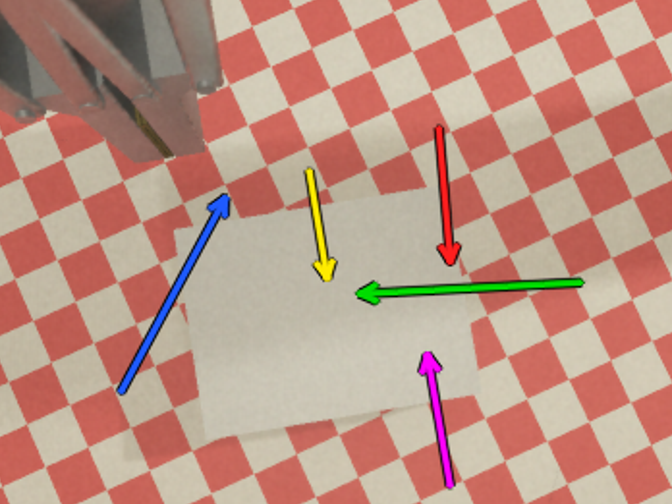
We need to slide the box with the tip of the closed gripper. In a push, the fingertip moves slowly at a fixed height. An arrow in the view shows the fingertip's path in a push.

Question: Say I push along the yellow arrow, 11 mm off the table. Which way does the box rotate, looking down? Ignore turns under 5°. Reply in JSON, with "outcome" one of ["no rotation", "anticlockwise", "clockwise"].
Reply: {"outcome": "no rotation"}
